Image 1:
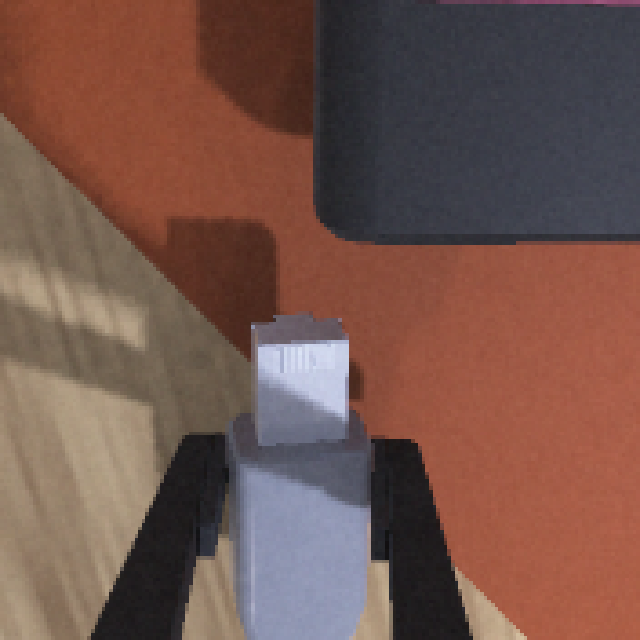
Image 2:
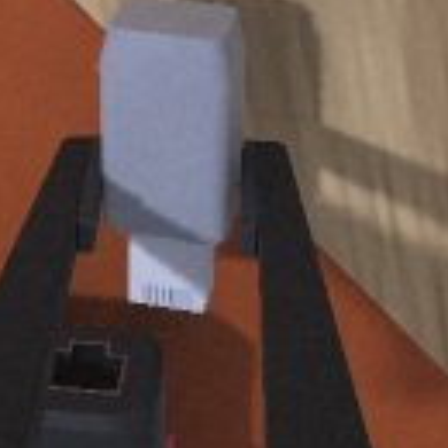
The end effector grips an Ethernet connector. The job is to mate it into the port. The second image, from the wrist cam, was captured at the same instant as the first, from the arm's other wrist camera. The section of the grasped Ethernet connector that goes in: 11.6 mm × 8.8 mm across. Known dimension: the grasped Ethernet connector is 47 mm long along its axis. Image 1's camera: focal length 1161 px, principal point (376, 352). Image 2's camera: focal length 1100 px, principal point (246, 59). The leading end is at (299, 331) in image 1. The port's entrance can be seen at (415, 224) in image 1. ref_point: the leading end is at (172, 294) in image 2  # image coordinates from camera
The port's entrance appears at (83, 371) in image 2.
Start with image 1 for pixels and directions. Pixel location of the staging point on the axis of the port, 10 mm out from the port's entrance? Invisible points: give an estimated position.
(412, 301)
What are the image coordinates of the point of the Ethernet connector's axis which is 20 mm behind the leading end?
(299, 463)
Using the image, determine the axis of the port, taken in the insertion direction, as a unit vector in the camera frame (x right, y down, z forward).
[0.03, -0.92, -0.38]
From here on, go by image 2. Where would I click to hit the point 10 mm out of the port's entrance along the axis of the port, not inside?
(80, 326)
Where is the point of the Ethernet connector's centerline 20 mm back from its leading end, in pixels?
(172, 186)
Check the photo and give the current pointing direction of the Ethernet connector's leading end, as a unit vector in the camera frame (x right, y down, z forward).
[-0.04, 0.89, 0.46]
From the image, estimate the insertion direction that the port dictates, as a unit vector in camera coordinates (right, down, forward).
[-0.03, 0.84, 0.54]
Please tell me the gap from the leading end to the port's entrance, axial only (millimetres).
15.1 mm
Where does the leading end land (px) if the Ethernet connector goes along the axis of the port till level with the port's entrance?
(172, 362)
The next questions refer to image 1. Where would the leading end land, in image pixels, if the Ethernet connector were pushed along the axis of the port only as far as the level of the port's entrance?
(300, 216)
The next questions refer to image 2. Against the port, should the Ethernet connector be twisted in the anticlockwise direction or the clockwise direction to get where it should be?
anticlockwise
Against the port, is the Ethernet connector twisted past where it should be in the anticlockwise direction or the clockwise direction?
clockwise
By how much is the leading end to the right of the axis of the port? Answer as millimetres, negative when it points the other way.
14.3
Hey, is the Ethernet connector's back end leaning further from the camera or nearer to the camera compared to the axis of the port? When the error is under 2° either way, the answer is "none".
Further
